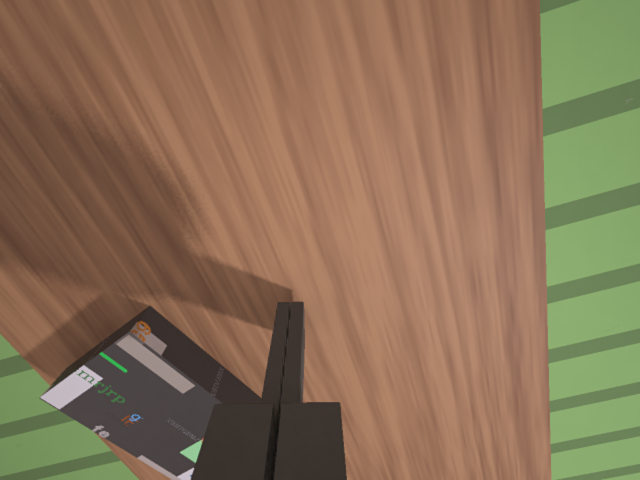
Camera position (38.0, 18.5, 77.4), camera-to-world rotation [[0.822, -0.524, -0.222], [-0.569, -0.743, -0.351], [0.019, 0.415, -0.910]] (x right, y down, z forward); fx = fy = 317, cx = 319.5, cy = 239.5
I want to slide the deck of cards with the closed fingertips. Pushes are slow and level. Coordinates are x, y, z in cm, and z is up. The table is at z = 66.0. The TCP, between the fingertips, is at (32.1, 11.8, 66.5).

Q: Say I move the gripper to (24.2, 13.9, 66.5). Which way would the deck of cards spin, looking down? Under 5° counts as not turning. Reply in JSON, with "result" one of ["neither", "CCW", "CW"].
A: {"result": "CCW"}
